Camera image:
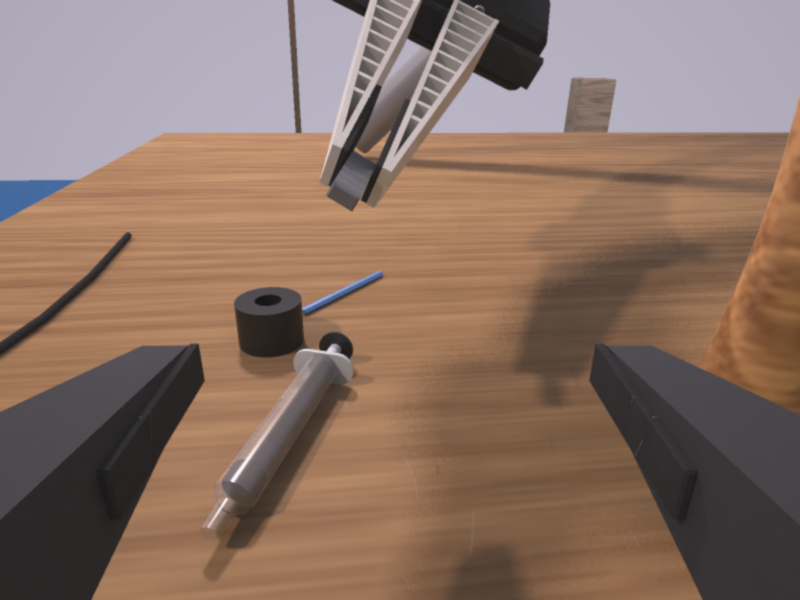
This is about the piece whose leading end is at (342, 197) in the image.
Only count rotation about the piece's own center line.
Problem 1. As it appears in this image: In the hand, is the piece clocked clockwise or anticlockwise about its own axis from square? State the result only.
Clockwise

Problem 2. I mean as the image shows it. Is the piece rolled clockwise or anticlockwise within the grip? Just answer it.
Clockwise

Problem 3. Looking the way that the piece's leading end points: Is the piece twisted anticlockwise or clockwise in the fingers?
Anticlockwise

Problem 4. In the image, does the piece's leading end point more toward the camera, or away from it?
Toward
